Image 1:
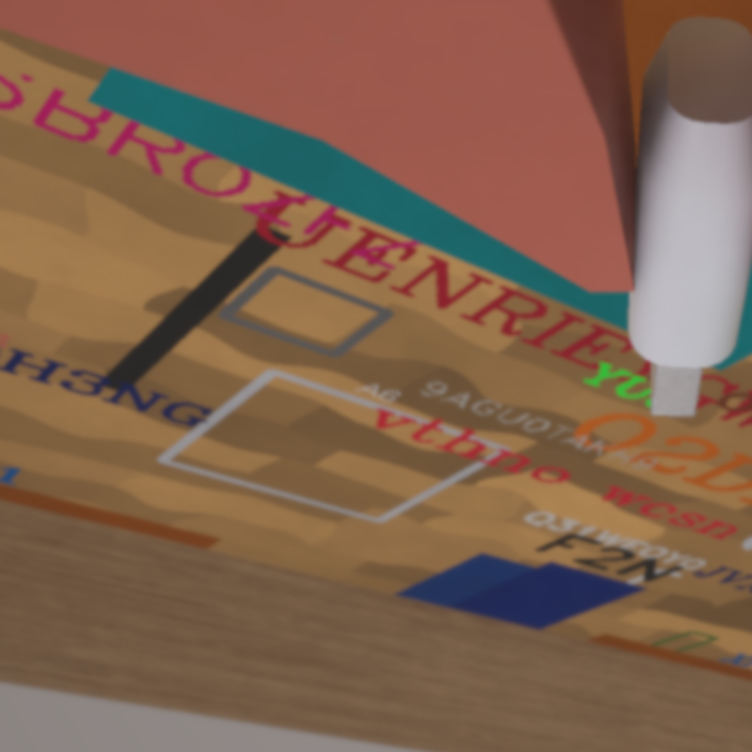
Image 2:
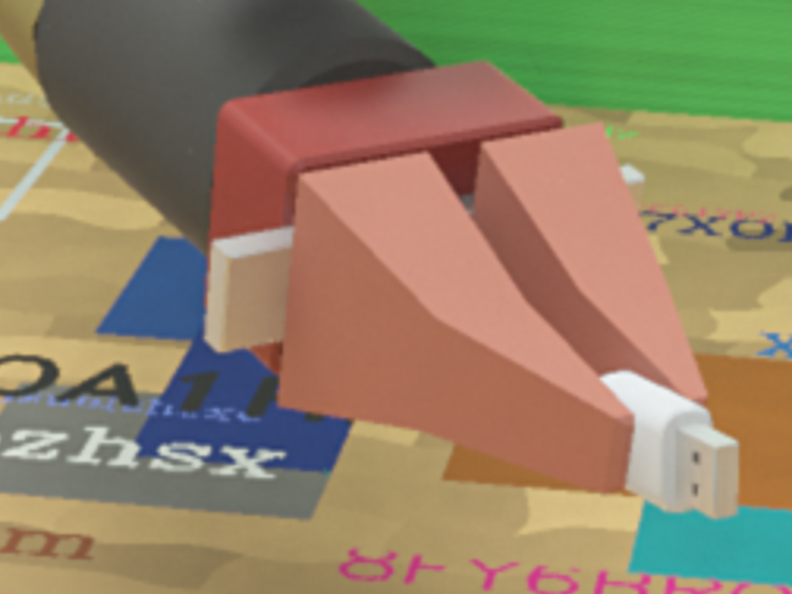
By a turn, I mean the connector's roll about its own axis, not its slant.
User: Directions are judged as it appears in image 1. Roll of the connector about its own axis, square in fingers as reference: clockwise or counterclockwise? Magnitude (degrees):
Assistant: 1° counterclockwise
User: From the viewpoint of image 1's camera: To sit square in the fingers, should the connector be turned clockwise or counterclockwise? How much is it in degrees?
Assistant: 1° clockwise
